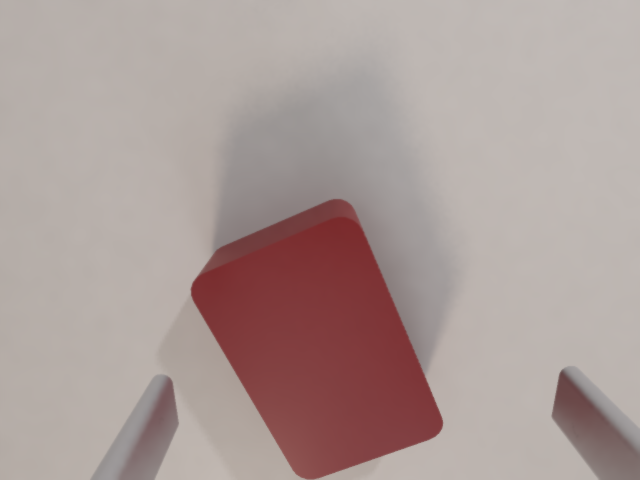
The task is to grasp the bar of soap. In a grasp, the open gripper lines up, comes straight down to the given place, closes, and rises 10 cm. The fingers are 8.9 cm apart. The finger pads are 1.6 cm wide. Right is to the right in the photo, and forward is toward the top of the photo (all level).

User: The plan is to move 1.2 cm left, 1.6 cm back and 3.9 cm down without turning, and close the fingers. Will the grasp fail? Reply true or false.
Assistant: false

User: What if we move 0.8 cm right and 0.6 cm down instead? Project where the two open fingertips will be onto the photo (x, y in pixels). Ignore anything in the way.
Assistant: (216, 385) and (572, 378)

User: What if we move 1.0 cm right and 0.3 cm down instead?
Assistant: (221, 392) and (587, 385)
